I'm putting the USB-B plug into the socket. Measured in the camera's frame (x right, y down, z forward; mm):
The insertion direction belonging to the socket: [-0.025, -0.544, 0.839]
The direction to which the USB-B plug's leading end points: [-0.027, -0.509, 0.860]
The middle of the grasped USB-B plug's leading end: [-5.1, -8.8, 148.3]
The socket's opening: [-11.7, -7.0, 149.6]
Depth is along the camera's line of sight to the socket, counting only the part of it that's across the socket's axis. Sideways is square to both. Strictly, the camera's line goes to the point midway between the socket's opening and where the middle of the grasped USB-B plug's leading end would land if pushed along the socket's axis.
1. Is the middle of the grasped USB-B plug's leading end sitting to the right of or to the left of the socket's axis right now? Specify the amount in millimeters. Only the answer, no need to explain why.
6.4 mm right
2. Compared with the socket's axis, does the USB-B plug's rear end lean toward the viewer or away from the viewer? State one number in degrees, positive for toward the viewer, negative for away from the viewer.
2
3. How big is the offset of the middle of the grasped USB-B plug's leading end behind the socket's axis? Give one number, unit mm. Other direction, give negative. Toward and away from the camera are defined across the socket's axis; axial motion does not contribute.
-2.6
